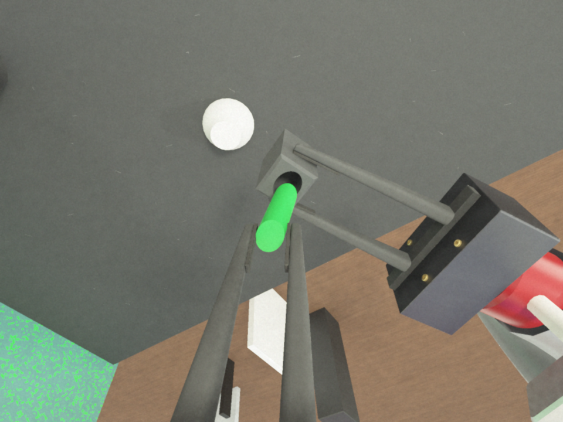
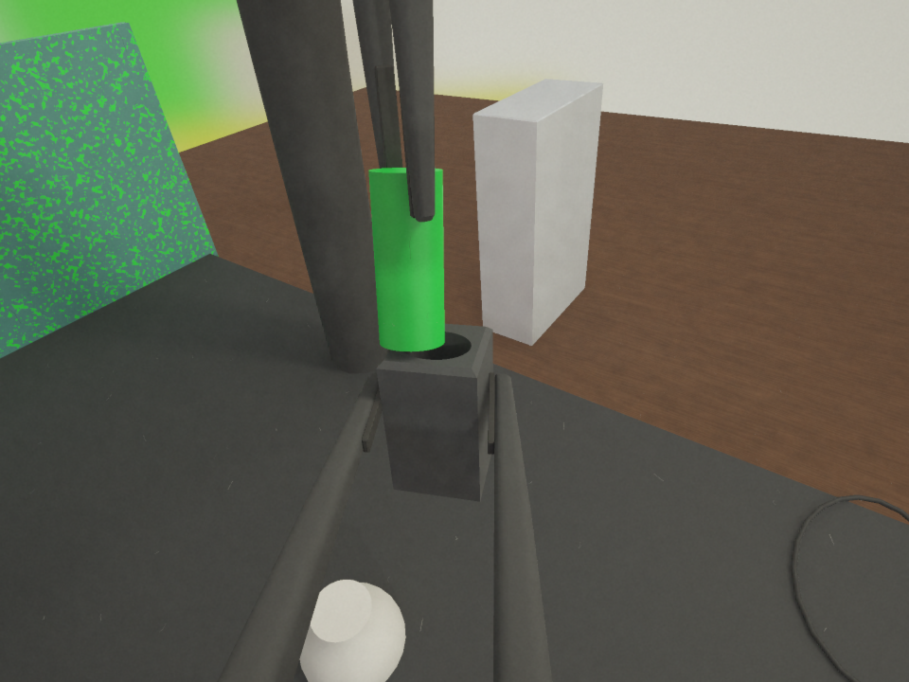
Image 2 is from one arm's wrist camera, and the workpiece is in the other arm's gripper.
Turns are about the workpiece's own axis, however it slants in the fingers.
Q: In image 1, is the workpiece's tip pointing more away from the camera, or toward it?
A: Away
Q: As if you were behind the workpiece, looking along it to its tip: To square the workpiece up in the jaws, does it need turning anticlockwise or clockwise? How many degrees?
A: Anticlockwise, 23 degrees
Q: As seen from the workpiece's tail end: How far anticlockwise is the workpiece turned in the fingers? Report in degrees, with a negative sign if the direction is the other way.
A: -23
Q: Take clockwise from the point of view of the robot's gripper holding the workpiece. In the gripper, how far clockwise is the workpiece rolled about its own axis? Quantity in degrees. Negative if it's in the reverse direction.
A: 23
